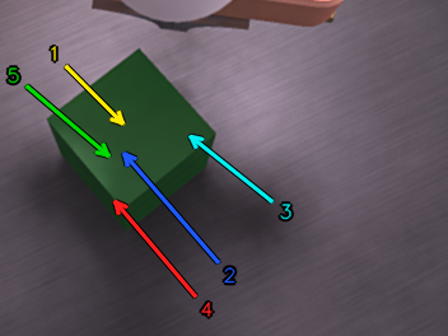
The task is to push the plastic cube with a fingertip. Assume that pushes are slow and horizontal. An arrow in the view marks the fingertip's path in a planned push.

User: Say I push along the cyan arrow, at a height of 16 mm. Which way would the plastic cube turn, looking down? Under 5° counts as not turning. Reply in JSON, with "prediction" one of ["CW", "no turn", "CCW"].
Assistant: {"prediction": "CCW"}
